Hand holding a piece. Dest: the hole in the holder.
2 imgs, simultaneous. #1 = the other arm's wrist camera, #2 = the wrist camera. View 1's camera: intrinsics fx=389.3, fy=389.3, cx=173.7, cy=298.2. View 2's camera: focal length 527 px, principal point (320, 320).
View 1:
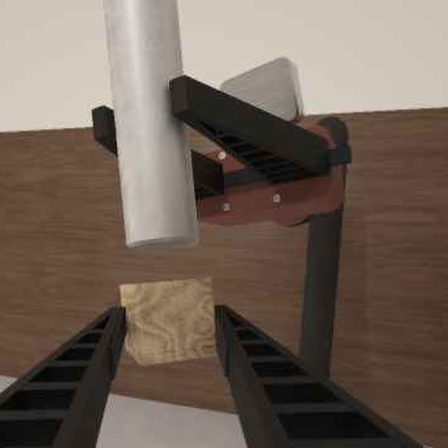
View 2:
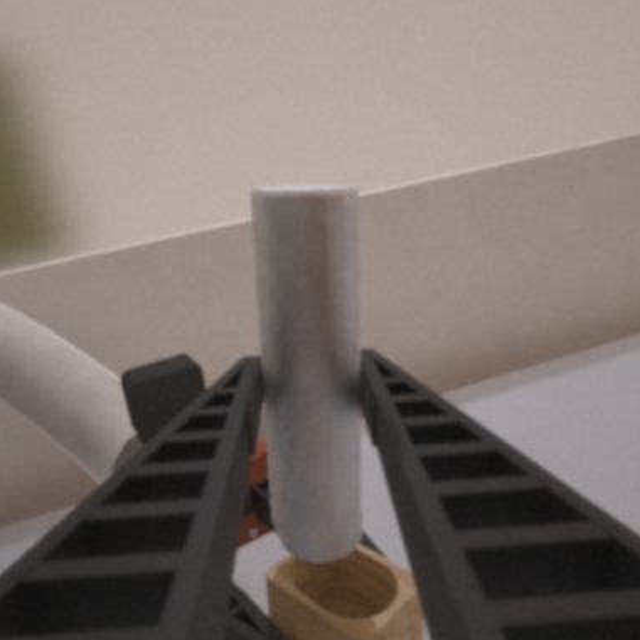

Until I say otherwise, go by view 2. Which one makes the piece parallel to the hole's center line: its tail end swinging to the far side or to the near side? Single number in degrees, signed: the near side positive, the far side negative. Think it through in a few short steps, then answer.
If it were straight, the piece would be seen about 54° from end-on
It's seen about 53° from end-on
Its tail end leans 54 - 53 = 1° to the near side, so its tip points to the far side
=> -1
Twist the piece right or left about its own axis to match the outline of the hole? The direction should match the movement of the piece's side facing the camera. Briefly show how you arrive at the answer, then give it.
Across its tip, its midline runs from (280, 534) to (348, 517)
Matched to the hole, that would run from (289, 544) to (339, 508)
So it's rolled about 28° left
=> right
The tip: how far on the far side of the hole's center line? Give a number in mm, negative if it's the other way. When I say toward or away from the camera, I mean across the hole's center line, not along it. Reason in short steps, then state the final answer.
View 2: tip at (315, 525), hole at (342, 577)
View 1: tip at (164, 247), hole at (161, 281)
Let g be the gap along the axis, d the offset away from view 2's camera, and s the offset to the right in view 2
s ≈ -7.7 mm
In view 2 it looks 15.2 mm out along the axis: 0.75 g + 0.66 d + 0.02 s = 15.2
In view 1 it looks 13.3 mm out along the axis: 1.0 g = 13.3
Solving: g = 13.3 mm, d = 8.1 mm
=> +8.1
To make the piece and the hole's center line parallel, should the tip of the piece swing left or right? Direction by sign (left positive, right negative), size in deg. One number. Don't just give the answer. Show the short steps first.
Tip at (315, 525)
50 mm back along its center line: (309, 380)
If it were straight, that would be at (306, 379)
The difference has a component of 3.8 px right
At about 3.39 px/mm, that's 3.8 / 3.39 = 1.1 mm
Its tail end leans asin(1.1 / 50) = 1° that way, so its tip points left
=> -1
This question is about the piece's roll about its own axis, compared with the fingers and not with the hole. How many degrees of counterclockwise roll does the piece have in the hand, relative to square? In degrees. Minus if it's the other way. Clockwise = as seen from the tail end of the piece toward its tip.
+16
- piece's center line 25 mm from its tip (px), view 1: (158, 182)
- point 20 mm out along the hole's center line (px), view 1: (157, 233)
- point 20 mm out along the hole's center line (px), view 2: (339, 521)
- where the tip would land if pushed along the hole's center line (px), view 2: (317, 560)
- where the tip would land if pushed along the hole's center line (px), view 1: (167, 281)
